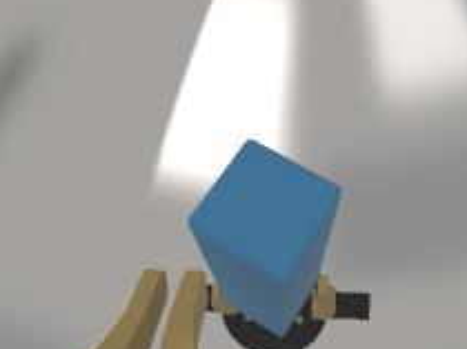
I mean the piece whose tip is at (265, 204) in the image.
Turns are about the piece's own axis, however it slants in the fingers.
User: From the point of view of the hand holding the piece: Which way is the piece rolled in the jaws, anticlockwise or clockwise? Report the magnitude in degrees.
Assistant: anticlockwise, 28.5°
